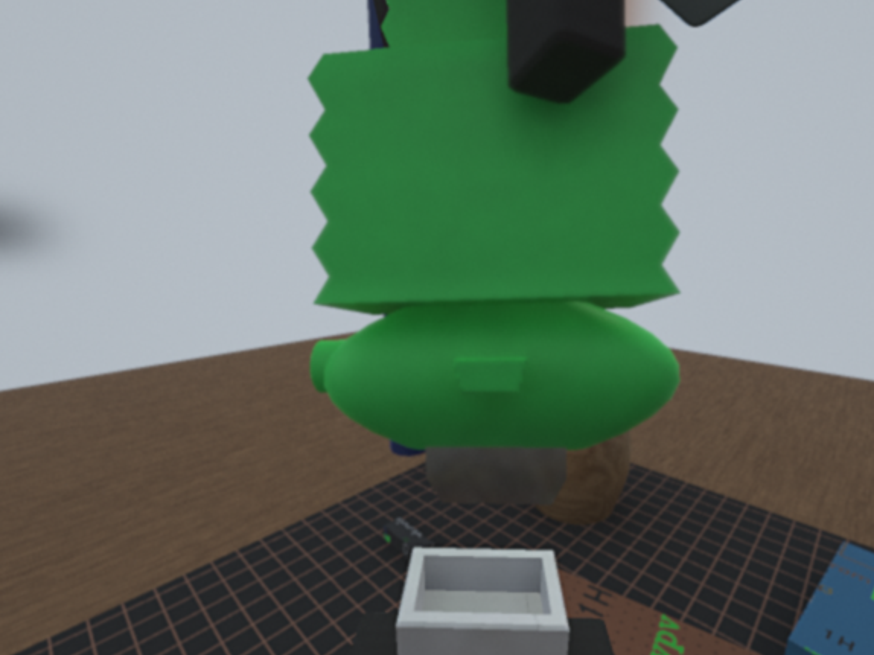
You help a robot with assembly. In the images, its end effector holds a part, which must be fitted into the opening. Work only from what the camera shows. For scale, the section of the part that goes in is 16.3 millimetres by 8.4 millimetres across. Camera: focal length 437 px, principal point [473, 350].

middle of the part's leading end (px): [497, 494]
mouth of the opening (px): [482, 582]
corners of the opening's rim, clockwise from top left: [423, 555], [542, 557], [551, 614], [413, 611]
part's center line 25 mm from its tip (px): [493, 294]
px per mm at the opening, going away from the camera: 5.8
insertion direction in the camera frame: [0.00, 0.96, 0.29]
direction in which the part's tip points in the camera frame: [0.02, 1.00, 0.02]
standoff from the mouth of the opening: 15 mm
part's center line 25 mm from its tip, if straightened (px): [501, 296]
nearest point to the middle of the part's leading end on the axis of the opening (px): [483, 489]
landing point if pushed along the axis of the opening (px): [495, 588]

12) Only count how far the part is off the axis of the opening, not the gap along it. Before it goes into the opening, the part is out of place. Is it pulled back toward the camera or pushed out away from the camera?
Pulled back

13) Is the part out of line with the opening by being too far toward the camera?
Yes

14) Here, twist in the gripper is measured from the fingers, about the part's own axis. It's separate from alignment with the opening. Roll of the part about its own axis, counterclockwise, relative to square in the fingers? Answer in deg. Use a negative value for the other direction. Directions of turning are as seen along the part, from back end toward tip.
-31

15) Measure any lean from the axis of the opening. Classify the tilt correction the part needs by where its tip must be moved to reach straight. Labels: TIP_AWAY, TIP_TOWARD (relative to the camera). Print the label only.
TIP_AWAY

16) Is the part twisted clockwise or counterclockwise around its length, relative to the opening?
clockwise

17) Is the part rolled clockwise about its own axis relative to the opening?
yes

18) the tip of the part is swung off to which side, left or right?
right

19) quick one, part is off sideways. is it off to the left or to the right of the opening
to the right

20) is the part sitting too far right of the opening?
yes

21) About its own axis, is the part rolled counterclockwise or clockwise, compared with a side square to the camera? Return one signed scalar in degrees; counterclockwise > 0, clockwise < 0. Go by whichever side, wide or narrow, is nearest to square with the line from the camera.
-3
